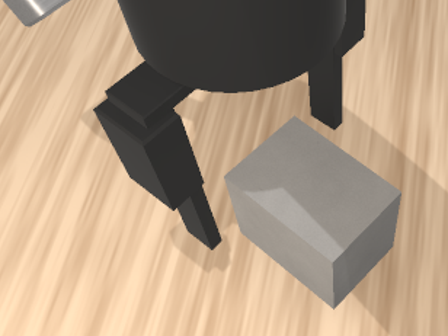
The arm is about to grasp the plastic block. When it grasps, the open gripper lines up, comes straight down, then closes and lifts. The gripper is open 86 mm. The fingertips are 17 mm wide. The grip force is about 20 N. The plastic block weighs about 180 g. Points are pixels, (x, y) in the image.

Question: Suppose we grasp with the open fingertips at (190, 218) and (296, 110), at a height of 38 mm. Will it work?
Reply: No.
